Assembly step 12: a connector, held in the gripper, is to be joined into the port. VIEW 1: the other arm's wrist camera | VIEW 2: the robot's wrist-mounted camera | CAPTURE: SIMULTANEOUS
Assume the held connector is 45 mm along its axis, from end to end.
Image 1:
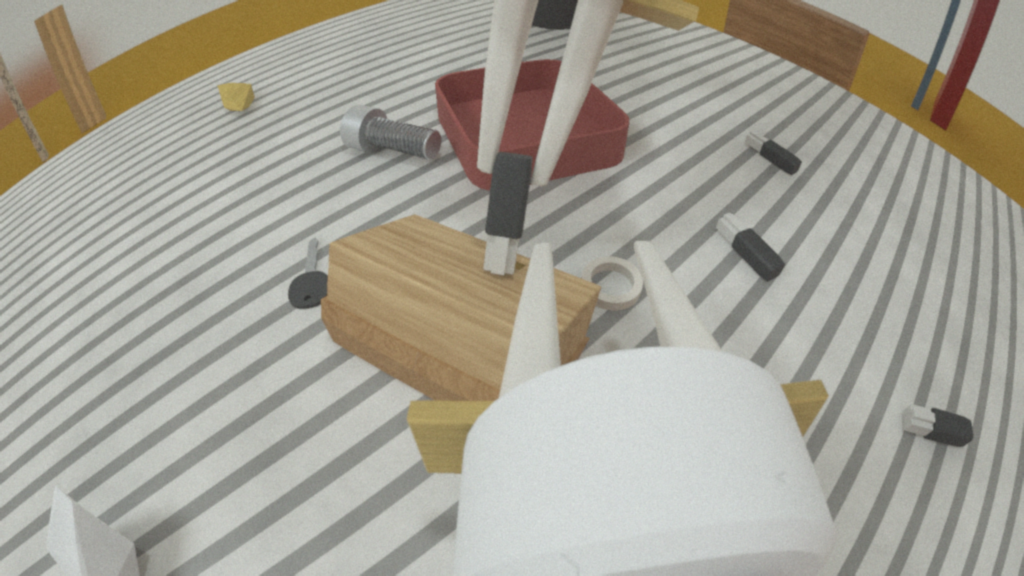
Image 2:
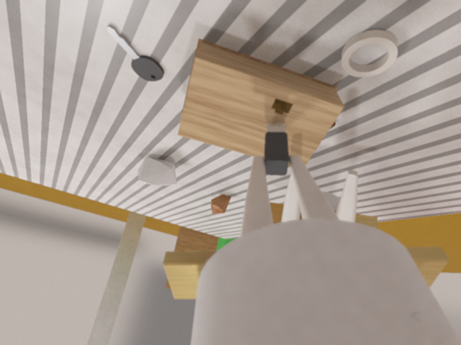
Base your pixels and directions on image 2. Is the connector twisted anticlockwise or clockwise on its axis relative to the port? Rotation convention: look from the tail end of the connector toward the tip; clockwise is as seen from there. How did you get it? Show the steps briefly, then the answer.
Across its tip, its midline runs from (267, 127) to (284, 127)
Matched to the port, that would run from (267, 124) to (283, 130)
So it's rolled about 21° anticlockwise
Answer: anticlockwise
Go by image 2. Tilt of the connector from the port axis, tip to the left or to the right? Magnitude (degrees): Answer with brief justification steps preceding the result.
Tip at (275, 127)
30 mm back along its center line: (276, 152)
If it were straight, that would be at (279, 154)
The difference has a component of 3.4 px to the left
At about 1.7 px/mm, that's 3.4 / 1.7 = 2.0 mm
Its tail end leans asin(2.0 / 30) = 4° that way, so its tip points to the right
Answer: 4° right
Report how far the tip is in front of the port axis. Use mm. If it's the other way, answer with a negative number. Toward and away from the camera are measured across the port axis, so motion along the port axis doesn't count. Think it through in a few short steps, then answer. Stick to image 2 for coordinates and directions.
Image 2: tip at (275, 127), port at (282, 106)
Image 1: tip at (499, 269), port at (510, 262)
Let g be the gap along the axis, d the offset away from image 2's camera, and s the offset to the right in image 2
s ≈ -6.4 mm
In image 2 it looks 12.8 mm out along the axis: 0.48 g + 0.88 d + 0.03 s = 12.8
In image 1 it looks -3.6 mm out along the axis: 0.92 g - 0.38 d + 0.08 s = -3.6
Solving: g = 2.2 mm, d = 13.5 mm
Answer: -13.5
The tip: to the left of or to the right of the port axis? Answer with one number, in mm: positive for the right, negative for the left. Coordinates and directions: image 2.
-6.4
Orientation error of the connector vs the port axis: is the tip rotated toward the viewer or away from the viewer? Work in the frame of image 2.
away
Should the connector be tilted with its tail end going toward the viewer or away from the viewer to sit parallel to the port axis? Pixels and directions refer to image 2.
away
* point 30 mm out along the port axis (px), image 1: (525, 195)
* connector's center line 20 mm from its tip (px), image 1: (505, 220)
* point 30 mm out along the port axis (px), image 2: (287, 131)
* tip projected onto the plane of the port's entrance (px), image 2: (275, 125)
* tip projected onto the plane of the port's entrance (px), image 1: (498, 274)
